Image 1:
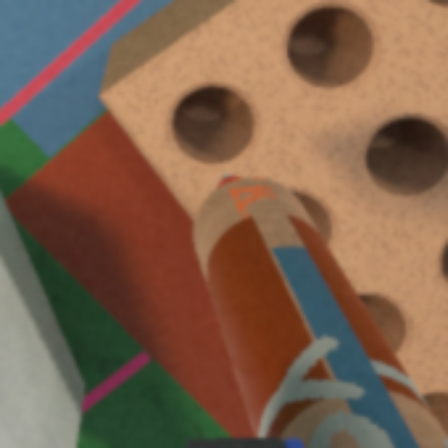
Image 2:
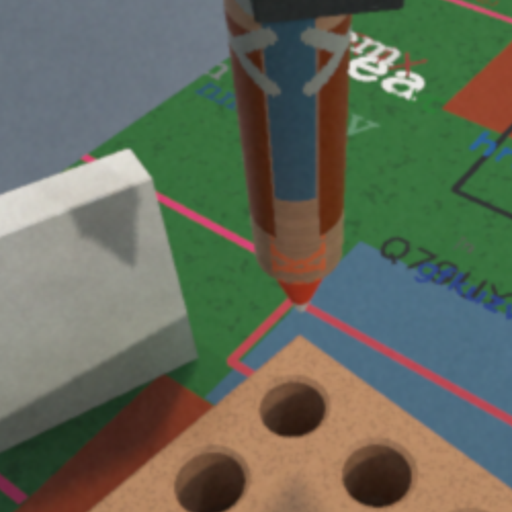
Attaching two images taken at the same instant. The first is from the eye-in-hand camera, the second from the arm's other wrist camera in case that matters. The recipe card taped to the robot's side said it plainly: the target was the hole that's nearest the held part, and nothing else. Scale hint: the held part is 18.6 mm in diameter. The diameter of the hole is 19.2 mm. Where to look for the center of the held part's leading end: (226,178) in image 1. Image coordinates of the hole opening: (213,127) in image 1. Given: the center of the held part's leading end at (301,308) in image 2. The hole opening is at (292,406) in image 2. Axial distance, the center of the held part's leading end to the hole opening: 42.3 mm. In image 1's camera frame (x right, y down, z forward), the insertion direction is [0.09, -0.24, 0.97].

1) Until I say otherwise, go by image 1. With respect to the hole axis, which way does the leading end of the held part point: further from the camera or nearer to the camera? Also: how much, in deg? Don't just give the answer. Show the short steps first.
Leading end at (226,178)
50 mm back along its center line: (290,318)
If it were straight, that would be at (248,316)
The difference has a component of 7.5 px further from the camera
At about 6.75 px/mm, that's 7.5 / 6.75 = 1.1 mm
Its rear end leans asin(1.1 / 50) = 1° that way, so its leading end points nearer to the camera
Answer: 1 degree nearer
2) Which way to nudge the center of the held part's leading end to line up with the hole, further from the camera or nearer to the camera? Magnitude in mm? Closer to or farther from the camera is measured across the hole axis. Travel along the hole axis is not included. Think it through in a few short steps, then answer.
Image 1: leading end at (226,178), hole at (213,127)
Image 2: leading end at (301,308), hole at (292,406)
Let g be the gap along the axis, d the offset away from image 1's camera, and s the offset to the right in image 1
s ≈ 1.0 mm
In image 1 it looks 9.6 mm out along the axis: 0.32 g + 0.95 d - 0.01 s = 9.6
In image 2 it looks 23.1 mm out along the axis: 0.54 g - 0.21 d - 0.81 s = 23.1
Solving: g = 42.6 mm, d = -4.2 mm
Answer: 4.2 mm further
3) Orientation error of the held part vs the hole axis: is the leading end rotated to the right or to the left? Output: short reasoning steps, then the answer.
Leading end at (226,178)
50 mm back along its center line: (290,318)
If it were straight, that would be at (248,316)
The difference has a component of 41.4 px to the right
At about 7.55 px/mm, that's 41.4 / 7.55 = 5.5 mm
Its rear end leans asin(5.5 / 50) = 6° that way, so its leading end points to the left
Answer: Left
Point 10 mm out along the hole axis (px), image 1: (215,142)
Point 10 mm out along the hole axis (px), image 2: (290,386)
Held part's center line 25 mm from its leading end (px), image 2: (298,241)
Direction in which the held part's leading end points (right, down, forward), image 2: [-0.03, 0.49, 0.87]
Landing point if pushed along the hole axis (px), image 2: (306,404)
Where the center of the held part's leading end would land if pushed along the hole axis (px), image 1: (215,110)
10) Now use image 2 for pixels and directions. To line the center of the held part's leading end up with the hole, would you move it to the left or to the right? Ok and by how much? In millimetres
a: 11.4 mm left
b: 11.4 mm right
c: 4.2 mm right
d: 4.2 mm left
d
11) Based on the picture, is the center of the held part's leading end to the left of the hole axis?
No
